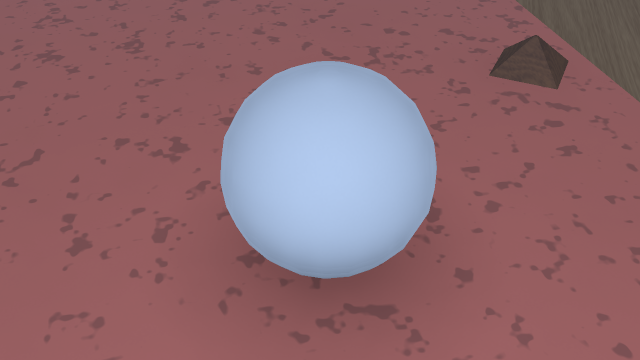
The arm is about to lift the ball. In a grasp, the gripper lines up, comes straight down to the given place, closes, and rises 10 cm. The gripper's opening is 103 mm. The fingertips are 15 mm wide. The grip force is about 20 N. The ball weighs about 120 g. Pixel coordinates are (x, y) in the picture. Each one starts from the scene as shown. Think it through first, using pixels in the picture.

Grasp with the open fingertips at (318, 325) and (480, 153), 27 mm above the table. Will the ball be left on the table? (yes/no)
Way in: clear.
The fingers overlap it by 34 mm from their tips.
They meet a corner or a slope.
That's too steep for friction to hold.
Answer: yes

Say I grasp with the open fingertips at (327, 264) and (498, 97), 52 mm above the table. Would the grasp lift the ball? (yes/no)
Way in: clear.
The fingers overlap it by 7 mm from their tips.
They meet a corner or a slope.
That's too steep for friction to hold.
Answer: no
